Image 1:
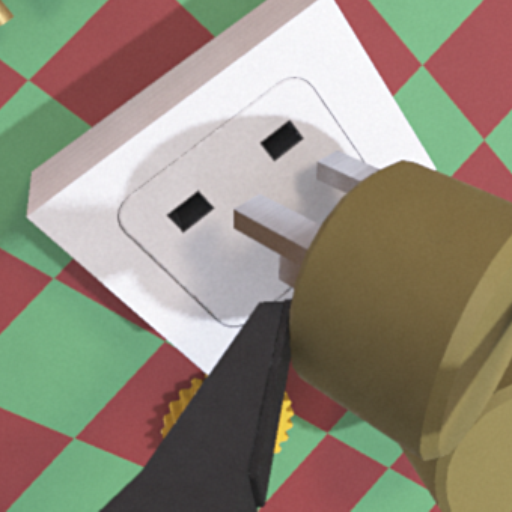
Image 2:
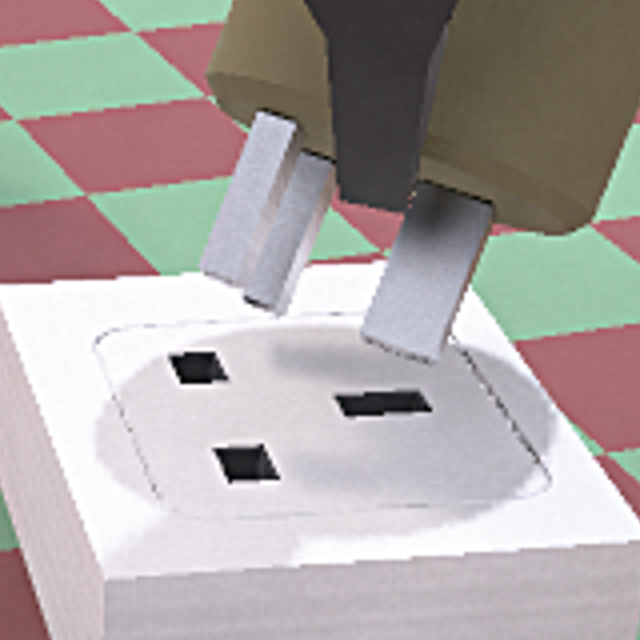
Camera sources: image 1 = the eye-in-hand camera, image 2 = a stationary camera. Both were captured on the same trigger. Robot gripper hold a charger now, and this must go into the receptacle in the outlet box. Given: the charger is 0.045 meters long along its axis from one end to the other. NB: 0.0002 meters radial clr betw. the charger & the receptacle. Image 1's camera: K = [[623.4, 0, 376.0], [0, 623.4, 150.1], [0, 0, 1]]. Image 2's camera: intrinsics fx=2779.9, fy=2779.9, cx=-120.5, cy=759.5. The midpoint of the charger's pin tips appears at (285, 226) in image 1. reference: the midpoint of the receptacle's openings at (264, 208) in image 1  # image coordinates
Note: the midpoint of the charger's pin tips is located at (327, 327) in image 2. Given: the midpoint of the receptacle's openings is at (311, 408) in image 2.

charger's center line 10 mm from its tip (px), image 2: (364, 234)
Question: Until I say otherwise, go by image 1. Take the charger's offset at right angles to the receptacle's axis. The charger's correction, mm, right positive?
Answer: -1.7 mm
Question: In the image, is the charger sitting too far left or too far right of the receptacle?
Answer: Right
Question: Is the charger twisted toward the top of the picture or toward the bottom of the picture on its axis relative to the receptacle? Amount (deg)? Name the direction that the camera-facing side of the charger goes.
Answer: up, 31°
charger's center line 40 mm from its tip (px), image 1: (471, 326)
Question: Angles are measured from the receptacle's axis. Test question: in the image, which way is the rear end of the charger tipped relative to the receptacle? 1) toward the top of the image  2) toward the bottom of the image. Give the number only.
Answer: 2
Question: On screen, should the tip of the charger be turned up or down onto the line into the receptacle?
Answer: down
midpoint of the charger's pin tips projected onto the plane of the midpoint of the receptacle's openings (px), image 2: (321, 402)
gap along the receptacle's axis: 8.4 mm
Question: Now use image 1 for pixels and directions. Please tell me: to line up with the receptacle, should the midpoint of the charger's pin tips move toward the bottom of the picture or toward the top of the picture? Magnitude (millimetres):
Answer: up, 0.5 mm
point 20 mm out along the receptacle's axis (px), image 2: (326, 226)
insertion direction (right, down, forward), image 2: [0.01, 0.83, 0.56]
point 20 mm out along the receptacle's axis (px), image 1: (296, 254)
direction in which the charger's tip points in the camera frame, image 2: [-0.35, 0.92, 0.15]
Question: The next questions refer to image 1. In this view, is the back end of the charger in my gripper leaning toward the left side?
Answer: No
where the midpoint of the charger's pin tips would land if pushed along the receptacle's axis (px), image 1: (273, 209)
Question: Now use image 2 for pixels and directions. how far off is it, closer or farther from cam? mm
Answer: farther, 1.5 mm
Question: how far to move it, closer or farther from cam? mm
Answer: closer, 1.5 mm
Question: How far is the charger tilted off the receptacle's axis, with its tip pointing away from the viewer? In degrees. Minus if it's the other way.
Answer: -28
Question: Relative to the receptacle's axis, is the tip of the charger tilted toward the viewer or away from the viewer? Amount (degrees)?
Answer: toward, 28°
